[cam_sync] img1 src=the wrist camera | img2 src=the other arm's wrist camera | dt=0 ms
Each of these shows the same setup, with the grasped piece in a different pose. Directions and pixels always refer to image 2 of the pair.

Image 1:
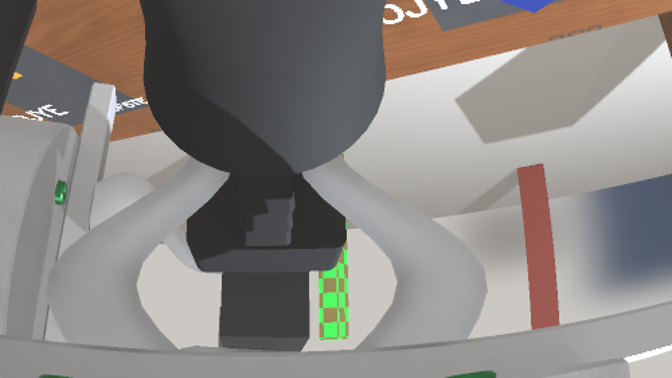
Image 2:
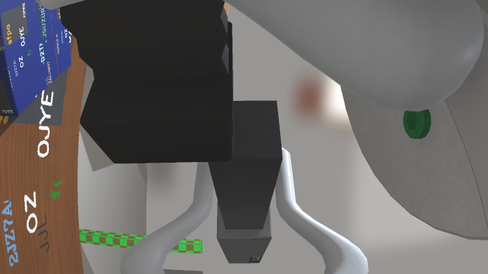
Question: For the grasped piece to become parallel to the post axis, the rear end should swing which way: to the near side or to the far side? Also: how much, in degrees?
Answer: far side, 2 degrees
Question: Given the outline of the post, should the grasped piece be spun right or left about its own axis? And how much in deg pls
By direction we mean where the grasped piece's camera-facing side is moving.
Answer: left, 1 degree
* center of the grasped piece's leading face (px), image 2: [174, 110]

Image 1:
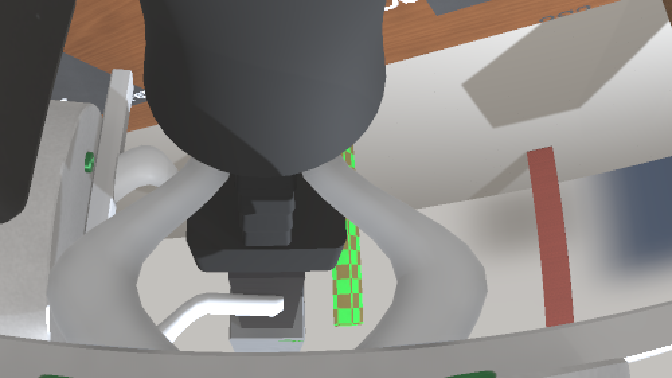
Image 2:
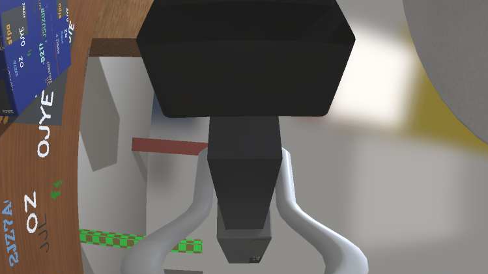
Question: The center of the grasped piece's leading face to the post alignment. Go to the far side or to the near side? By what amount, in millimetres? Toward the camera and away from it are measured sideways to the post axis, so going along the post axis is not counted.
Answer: 0 mm
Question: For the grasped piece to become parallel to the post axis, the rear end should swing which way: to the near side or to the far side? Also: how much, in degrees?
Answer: 0 degrees
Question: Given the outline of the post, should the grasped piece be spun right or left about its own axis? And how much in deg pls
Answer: 0 degrees
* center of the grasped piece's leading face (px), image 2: [244, 60]
